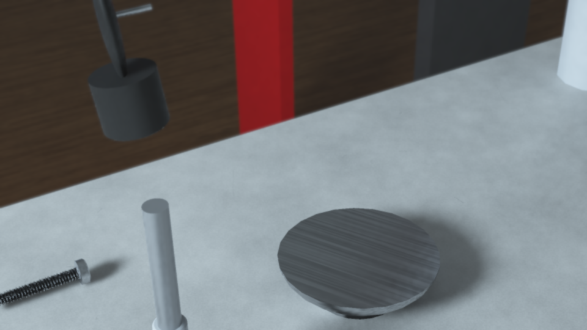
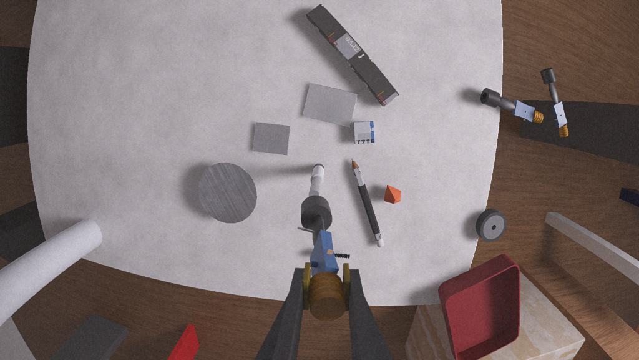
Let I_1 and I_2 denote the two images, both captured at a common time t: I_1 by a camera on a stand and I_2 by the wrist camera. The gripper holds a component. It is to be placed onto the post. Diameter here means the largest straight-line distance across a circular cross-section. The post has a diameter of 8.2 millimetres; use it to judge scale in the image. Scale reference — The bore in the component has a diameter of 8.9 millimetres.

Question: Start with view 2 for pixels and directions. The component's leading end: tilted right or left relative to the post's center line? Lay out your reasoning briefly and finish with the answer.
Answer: Leading end at (315, 208)
50 mm back along its center line: (320, 250)
If it were straight, that would be at (310, 243)
The difference has a component of 11.7 px right
At about 2.05 px/mm, that's 11.7 / 2.05 = 5.7 mm
Its back end leans asin(5.7 / 50) = 7° that way, so its leading end points left
Final answer: Left
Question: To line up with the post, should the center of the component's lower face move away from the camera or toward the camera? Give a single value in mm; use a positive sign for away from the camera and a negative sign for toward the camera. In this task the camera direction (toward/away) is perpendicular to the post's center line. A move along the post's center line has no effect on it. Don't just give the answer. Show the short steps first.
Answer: View 2: leading end at (315, 208), post at (313, 195)
View 1: leading end at (136, 124), post at (155, 205)
Let g be the gap along the axis, d the offset away from view 2's camera, and s the offset to the right in view 2
s ≈ 2.3 mm
In view 2 it looks 8.2 mm out along the axis: 0.3 g + 0.95 d - 0.02 s = 8.2
In view 1 it looks 23.3 mm out along the axis: 0.83 g + 0.54 d - 0.13 s = 23.3
Solving: g = 28.7 mm, d = -0.4 mm
Final answer: 0.4
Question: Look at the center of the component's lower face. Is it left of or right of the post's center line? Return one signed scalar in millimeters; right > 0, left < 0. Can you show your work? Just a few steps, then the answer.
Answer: Leading end at (315, 208), post at (313, 195)
Gap along the axis ≈ 28.7 mm
Pushed straight on, it lands at (317, 195)
Its miss has a component of 3.1 px right
Scale that way ≈ 1.34 px/mm
Offset = 3.1 / 1.34 = 2.3 mm
Final answer: 2.3
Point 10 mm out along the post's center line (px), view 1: (151, 177)
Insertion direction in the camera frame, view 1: [0.01, 0.85, 0.52]
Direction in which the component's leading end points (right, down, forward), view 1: [0.15, 0.85, 0.51]
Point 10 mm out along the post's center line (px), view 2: (313, 199)
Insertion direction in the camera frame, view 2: [0.03, -0.24, 0.97]
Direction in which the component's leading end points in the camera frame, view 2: [-0.07, -0.32, 0.94]
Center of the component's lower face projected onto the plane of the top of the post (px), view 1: (147, 208)
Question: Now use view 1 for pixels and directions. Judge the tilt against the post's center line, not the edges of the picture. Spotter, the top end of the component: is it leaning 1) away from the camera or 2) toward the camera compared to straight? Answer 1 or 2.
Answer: 1
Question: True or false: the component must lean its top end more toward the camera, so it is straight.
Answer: True
